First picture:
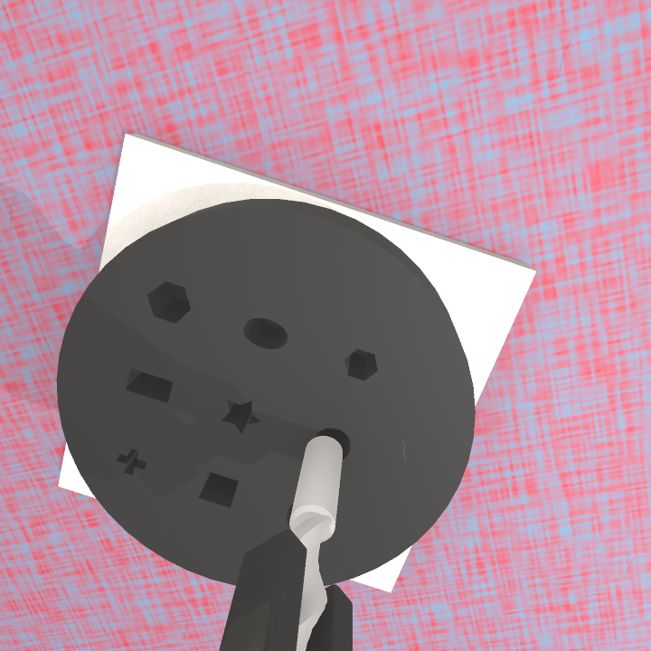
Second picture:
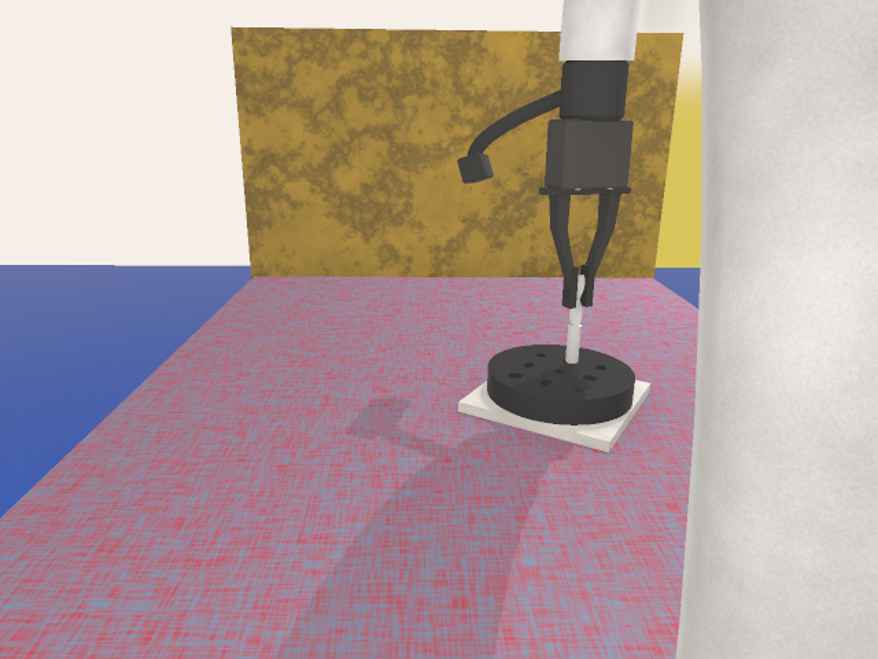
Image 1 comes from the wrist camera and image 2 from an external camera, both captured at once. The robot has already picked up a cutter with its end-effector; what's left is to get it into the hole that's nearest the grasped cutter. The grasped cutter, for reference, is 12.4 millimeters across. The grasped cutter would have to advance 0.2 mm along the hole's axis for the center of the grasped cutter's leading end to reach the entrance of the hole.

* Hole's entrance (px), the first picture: [331, 445]
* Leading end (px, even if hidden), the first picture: [324, 450]
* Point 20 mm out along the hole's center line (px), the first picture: [326, 479]
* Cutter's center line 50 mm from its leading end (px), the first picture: [307, 554]
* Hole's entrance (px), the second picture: [569, 361]
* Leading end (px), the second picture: [571, 362]
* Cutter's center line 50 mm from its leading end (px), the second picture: [575, 313]
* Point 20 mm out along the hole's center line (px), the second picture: [571, 342]
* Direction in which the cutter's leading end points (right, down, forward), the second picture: [-0.01, 0.95, 0.31]
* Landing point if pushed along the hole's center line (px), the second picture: [571, 362]
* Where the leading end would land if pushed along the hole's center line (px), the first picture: [324, 450]
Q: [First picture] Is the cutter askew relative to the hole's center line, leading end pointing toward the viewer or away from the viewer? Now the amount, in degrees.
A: 0°
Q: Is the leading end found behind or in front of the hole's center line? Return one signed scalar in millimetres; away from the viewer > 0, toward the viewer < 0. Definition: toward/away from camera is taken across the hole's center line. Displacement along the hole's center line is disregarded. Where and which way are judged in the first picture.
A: 2
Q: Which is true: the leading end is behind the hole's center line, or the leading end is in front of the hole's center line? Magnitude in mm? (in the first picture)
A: Behind, 2 mm
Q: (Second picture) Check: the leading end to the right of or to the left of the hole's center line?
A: Right
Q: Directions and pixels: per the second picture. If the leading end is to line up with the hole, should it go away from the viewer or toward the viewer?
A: Away
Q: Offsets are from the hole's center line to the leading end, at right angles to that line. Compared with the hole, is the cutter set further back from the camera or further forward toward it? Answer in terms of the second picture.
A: Further forward
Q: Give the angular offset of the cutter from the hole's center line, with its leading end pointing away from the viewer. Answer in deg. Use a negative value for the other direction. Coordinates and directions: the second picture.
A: 0
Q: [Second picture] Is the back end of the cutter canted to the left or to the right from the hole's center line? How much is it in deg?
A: 0°
